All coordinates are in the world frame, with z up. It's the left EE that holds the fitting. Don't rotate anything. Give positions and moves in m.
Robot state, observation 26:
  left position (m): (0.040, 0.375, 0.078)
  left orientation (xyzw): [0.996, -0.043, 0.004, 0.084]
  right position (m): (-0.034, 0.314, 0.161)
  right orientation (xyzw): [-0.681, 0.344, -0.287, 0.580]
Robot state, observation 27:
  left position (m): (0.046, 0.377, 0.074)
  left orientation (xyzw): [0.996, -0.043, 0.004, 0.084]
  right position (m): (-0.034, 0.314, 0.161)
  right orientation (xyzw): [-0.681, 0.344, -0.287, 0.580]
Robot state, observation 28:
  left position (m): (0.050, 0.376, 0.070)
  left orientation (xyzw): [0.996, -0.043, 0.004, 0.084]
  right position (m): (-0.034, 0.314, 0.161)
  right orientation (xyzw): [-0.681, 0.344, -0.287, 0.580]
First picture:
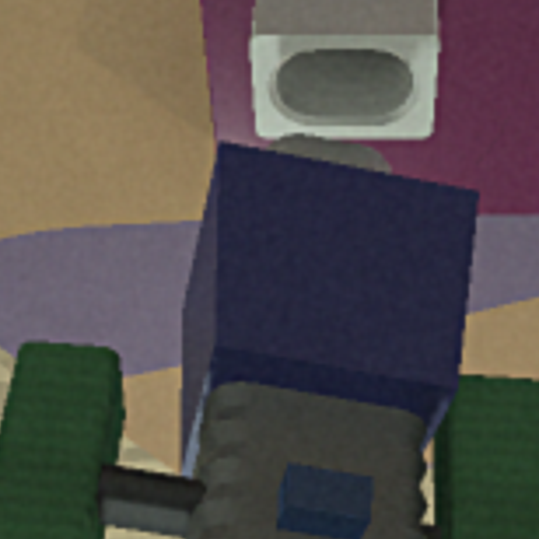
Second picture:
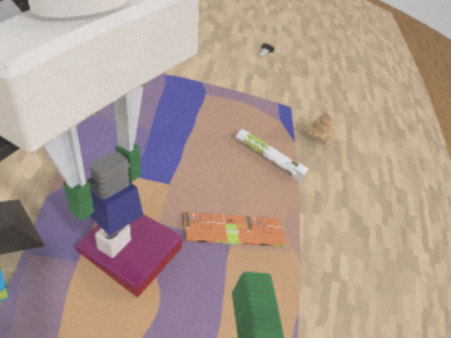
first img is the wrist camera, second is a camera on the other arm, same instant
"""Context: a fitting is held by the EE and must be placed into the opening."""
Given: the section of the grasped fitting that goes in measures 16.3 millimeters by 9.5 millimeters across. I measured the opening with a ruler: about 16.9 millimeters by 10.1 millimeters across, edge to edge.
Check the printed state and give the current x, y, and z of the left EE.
(0.050, 0.376, 0.070)
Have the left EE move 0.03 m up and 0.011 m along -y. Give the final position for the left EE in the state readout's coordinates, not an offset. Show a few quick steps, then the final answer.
Now at (0.050, 0.376, 0.070)
Move by (0.000, -0.011, 0.030)
x: 0.050 + 0.000 = 0.050
y: 0.376 - 0.011 = 0.365
z: 0.070 + 0.030 = 0.100
Answer: (0.050, 0.365, 0.100)
